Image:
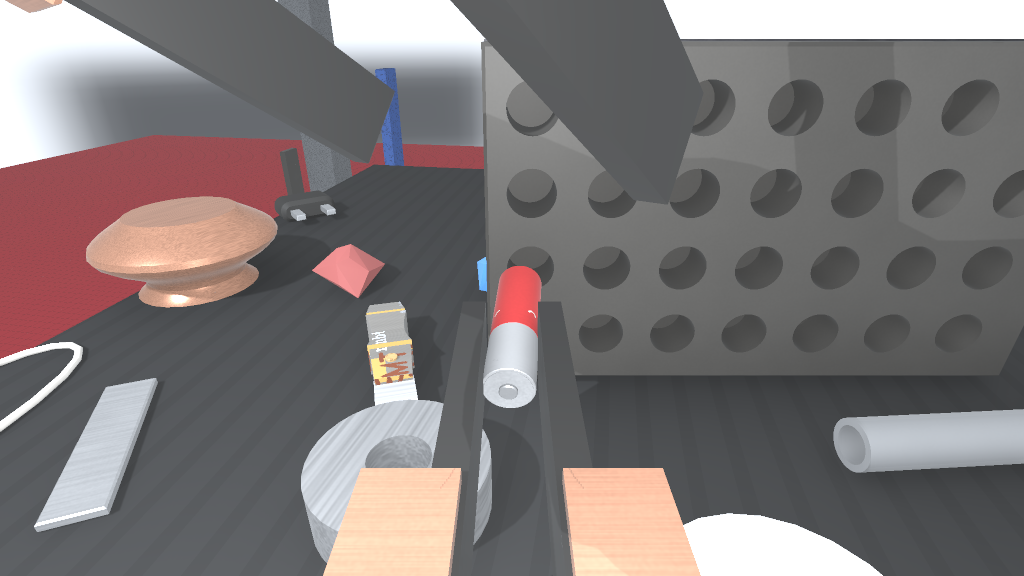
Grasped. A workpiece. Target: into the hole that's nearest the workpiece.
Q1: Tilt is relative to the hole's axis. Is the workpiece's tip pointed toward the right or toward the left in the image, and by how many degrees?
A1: Toward the right, 4.7°
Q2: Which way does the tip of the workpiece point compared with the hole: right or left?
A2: Right
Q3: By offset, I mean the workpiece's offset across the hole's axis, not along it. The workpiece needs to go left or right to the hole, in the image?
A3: Right
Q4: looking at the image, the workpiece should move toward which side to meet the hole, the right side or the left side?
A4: the right side
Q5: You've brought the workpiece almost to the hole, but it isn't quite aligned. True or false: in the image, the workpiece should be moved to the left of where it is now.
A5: False
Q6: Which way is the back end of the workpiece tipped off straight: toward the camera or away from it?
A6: The back end is tipped away from the camera.
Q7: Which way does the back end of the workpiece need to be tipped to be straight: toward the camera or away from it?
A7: The back end needs to be tipped toward the camera.
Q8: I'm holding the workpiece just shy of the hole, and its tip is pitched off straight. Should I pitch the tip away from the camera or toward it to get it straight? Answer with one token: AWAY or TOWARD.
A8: AWAY
